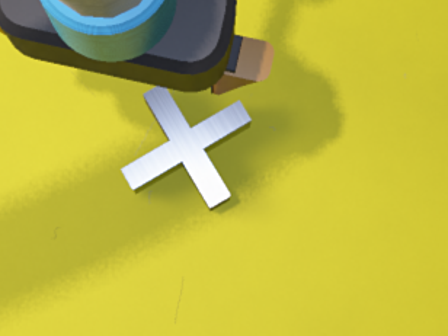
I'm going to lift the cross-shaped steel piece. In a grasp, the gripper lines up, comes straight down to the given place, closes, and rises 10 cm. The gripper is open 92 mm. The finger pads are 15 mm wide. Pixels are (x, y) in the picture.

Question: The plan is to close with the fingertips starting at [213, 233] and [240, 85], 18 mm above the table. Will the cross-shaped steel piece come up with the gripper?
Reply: Yes
